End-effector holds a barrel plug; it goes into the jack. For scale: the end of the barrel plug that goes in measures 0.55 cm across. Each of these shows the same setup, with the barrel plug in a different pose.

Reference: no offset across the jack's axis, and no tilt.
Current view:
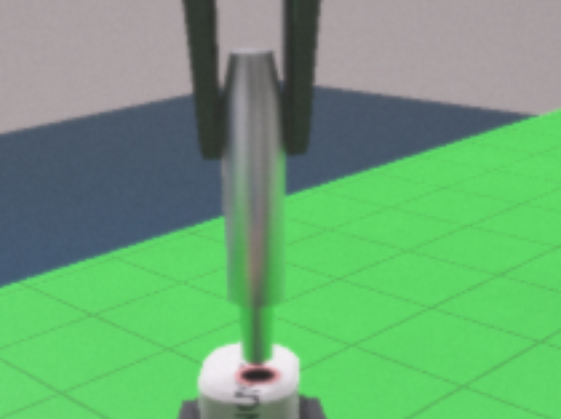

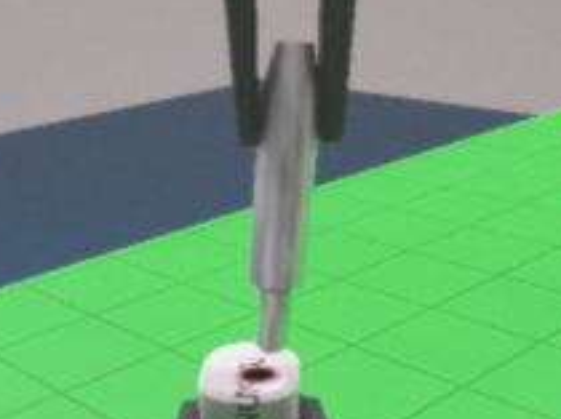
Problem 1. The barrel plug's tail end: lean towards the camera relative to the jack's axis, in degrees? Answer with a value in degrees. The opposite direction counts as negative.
-10
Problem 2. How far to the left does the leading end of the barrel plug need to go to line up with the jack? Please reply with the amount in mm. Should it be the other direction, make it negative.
+2.3
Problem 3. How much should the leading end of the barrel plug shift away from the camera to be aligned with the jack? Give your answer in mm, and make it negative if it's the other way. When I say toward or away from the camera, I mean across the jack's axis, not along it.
-3.0
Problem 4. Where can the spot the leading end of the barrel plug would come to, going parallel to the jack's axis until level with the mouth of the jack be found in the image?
(271, 367)

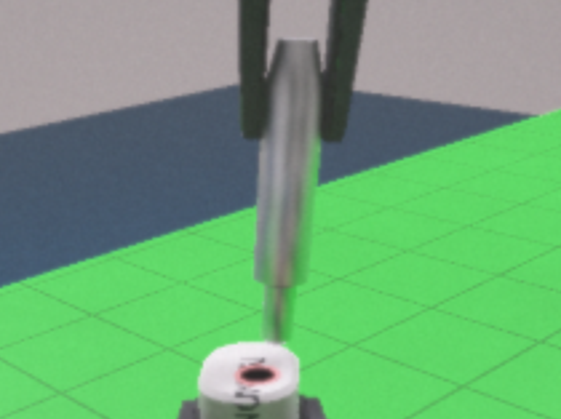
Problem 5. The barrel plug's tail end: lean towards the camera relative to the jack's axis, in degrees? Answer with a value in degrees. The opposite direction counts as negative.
-3
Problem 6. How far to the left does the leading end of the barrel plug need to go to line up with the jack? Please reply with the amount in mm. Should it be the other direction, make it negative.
+3.1
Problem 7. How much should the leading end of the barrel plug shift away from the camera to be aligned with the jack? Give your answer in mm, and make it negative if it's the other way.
-6.9
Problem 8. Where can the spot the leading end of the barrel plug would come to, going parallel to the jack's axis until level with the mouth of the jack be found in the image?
(276, 357)

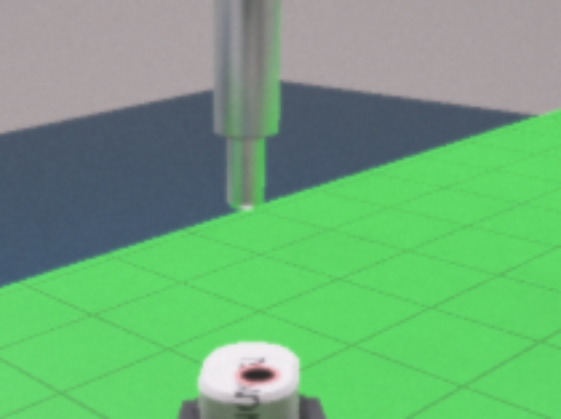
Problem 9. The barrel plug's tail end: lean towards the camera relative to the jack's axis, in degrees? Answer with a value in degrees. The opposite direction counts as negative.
0
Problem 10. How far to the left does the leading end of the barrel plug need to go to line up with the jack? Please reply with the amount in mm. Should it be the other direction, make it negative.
-1.4
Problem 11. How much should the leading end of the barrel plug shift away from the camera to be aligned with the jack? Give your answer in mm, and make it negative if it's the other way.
+0.3
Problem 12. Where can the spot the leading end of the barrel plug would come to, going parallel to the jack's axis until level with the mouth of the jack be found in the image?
(249, 376)

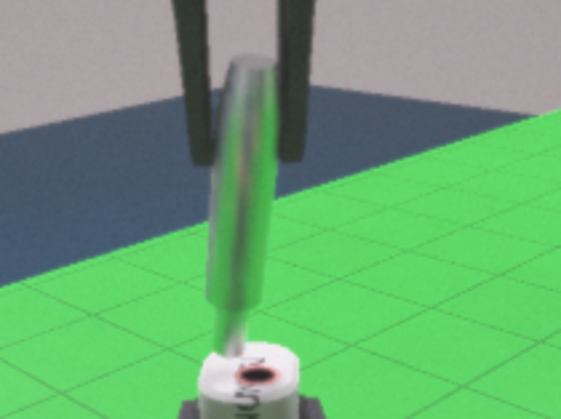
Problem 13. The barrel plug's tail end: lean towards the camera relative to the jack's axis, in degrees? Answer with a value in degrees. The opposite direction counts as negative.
+11
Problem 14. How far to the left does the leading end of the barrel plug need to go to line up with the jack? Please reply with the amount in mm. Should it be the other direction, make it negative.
-4.8
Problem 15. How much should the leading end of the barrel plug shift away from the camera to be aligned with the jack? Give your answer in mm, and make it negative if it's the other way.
-2.6
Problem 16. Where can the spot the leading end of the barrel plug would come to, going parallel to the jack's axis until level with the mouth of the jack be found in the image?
(229, 369)

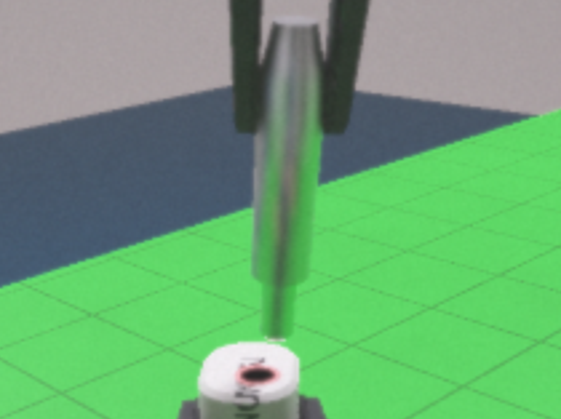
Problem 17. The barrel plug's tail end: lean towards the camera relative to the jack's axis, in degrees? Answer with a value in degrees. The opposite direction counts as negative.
+6
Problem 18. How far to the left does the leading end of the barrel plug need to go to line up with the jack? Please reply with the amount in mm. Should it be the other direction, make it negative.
+3.1
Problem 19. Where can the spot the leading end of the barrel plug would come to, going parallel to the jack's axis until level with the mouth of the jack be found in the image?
(276, 374)

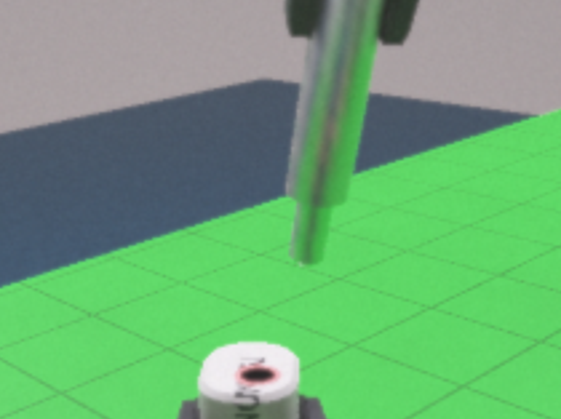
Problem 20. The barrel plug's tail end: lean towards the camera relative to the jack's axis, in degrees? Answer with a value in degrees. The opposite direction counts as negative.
+9
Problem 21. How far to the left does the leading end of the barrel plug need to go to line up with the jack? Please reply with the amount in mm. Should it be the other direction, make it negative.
+7.7
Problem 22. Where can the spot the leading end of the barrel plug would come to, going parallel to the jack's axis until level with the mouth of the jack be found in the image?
(304, 373)

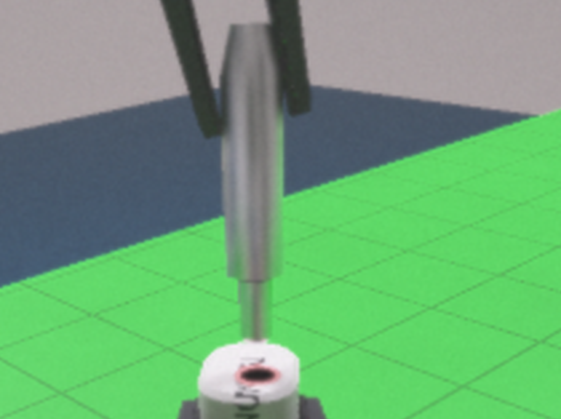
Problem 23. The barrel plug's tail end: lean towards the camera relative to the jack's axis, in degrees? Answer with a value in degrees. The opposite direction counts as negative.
-6
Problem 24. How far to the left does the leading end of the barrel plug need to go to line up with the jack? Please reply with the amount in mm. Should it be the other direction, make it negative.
-0.2
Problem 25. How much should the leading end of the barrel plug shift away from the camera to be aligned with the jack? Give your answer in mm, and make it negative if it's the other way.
-1.5
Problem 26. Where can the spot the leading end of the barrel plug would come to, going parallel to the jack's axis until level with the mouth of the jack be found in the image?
(256, 371)
